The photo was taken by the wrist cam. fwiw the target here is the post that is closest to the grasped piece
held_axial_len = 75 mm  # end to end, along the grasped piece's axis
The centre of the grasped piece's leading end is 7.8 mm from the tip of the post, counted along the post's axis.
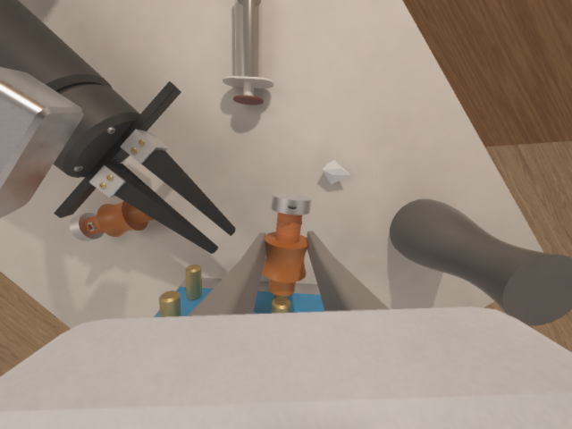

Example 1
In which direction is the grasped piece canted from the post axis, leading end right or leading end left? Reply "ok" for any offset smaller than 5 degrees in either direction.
ok
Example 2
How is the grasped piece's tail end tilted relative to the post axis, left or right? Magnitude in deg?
right, 2 degrees
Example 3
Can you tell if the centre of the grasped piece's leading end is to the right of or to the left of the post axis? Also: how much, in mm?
left, 0.4 mm
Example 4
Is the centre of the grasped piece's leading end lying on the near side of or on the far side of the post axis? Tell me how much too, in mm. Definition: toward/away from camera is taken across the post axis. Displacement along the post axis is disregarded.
far side, 4.8 mm
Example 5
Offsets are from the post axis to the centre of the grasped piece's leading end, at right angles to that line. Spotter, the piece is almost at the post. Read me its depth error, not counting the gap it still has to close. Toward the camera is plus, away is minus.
-4.8 mm
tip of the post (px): (281, 300)
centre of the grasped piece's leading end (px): (281, 288)
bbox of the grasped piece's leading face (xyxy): [268, 281, 294, 296]
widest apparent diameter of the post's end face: 14 px
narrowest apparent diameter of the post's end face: 9 px
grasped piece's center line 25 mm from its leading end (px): (284, 260)
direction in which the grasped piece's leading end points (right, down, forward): [-0.10, 0.97, 0.24]
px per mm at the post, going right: 1.3
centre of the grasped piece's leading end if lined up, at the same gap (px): (282, 292)
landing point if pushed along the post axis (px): (281, 297)
